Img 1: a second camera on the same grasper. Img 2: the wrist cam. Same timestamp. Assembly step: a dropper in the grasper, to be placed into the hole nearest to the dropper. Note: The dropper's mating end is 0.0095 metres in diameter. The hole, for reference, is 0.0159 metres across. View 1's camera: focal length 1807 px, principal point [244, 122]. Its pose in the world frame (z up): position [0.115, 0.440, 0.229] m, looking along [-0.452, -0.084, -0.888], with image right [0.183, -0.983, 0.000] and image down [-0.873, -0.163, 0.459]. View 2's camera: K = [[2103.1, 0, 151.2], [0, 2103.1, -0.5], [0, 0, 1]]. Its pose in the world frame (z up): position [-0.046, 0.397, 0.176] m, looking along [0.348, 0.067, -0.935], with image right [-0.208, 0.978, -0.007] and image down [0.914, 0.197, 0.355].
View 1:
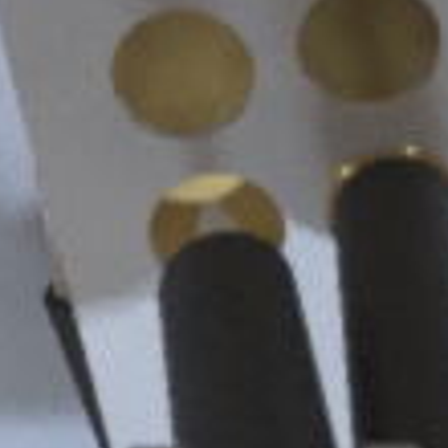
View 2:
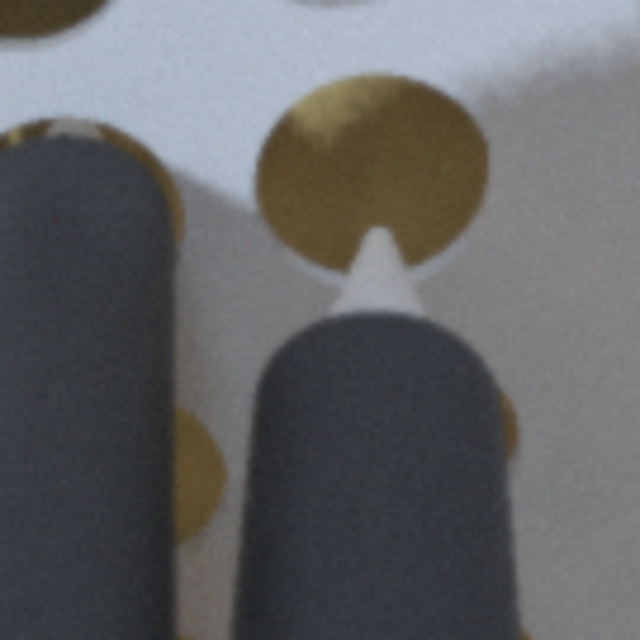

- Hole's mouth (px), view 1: [217, 234]
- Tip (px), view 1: [211, 206]
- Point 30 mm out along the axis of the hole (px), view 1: [213, 389]
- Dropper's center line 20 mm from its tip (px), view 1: [227, 292]
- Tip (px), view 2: [379, 239]
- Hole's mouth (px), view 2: [373, 184]
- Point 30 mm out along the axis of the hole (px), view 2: [425, 433]
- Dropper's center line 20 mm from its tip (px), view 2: [377, 416]
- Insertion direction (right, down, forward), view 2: [0.01, -0.35, 0.93]
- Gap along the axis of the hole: 0 mm
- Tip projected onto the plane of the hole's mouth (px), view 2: [378, 237]
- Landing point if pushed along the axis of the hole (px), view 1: [211, 205]
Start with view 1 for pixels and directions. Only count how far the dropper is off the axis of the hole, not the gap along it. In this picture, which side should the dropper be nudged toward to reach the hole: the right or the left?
It should be nudged toward the right.
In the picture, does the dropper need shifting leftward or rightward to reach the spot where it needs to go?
It needs shifting rightward.
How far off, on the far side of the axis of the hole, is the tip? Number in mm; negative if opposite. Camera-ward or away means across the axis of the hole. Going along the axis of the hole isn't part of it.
-4
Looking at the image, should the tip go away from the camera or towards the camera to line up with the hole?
Away
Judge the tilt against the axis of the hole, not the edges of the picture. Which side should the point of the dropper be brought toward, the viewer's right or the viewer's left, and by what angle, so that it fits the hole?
The viewer's right, 5°
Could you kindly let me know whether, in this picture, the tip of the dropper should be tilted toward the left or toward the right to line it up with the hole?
The tip should be tilted toward the right.
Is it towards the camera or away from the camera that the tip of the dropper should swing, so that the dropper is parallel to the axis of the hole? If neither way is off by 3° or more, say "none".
Towards
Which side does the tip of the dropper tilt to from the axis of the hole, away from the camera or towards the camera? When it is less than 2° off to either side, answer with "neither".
Away
